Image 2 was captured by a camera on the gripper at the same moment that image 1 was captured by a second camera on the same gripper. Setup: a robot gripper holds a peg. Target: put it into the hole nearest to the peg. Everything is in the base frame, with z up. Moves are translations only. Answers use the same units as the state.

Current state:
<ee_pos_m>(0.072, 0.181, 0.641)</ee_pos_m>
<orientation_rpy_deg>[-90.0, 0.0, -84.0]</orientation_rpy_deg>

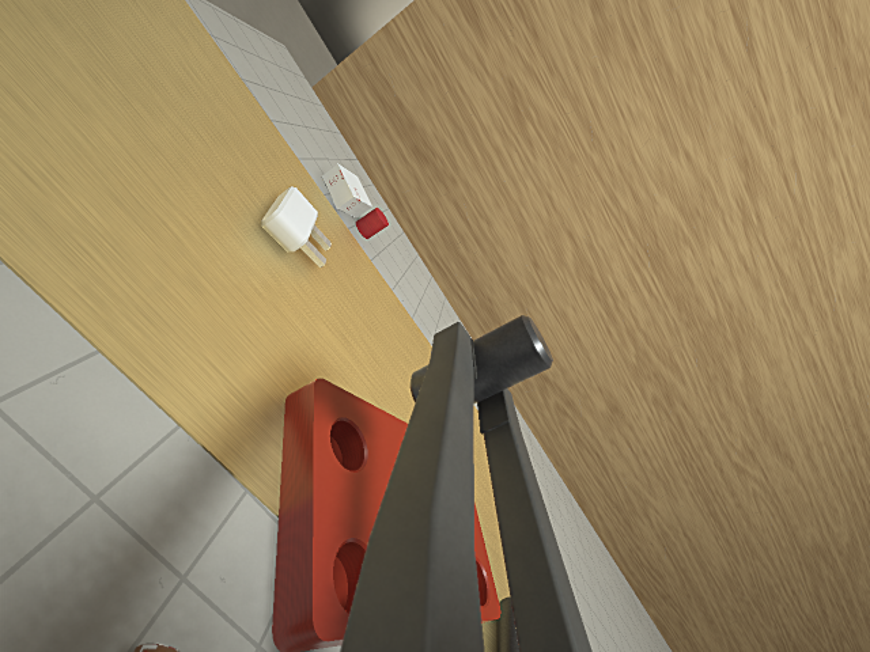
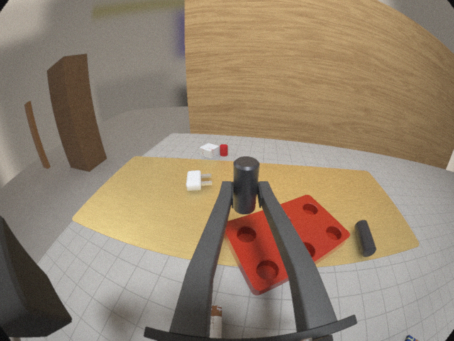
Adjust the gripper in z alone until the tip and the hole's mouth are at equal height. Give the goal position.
(0.072, 0.181, 0.600)
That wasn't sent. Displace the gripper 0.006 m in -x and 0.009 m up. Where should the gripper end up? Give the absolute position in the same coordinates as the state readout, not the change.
(0.066, 0.181, 0.650)
